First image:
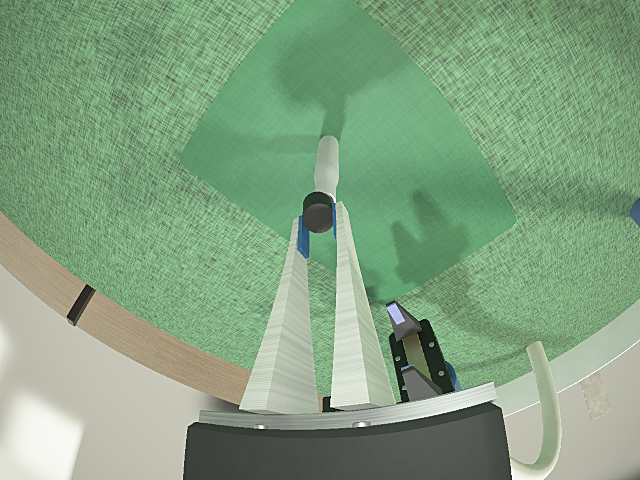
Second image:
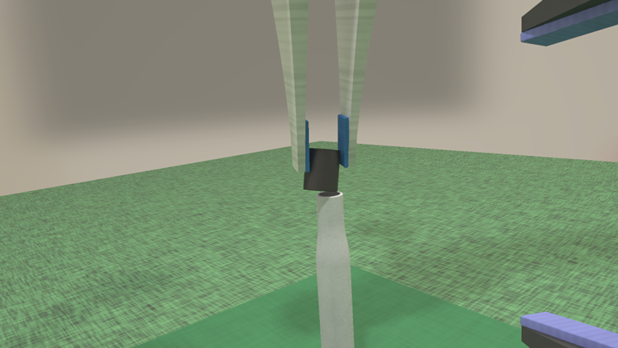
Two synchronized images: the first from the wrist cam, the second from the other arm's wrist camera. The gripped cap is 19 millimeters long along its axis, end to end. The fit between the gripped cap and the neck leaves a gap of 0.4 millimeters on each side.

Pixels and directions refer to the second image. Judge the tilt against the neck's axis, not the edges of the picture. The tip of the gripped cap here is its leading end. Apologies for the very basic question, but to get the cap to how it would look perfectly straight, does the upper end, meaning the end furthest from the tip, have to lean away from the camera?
No
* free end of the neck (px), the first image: (324, 201)
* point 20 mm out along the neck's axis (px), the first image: (323, 222)
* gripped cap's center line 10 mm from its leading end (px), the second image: (321, 169)

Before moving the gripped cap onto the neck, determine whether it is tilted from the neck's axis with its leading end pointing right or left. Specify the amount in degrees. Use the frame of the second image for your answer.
left, 7°

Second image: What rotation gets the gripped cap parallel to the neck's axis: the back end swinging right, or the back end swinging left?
left
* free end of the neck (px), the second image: (329, 193)
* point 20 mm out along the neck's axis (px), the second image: (327, 152)
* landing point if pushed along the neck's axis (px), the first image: (317, 203)

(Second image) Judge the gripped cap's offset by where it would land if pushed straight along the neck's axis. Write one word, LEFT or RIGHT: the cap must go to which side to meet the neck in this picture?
RIGHT
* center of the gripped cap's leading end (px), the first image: (317, 205)

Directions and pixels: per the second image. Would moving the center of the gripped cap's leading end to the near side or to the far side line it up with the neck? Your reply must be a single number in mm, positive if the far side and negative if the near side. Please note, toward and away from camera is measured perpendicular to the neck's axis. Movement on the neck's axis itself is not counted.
0.5
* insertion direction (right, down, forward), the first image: [0.05, -0.65, 0.76]
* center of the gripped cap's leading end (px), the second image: (320, 190)
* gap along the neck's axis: 2.0 mm
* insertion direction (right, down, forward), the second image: [0.06, 0.98, 0.20]

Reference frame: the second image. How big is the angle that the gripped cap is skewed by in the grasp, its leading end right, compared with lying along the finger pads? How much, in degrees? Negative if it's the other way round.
-11
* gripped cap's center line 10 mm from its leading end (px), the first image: (318, 211)
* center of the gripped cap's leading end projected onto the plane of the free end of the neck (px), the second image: (320, 194)

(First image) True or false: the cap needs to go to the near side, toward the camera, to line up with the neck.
True

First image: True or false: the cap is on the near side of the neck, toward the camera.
False
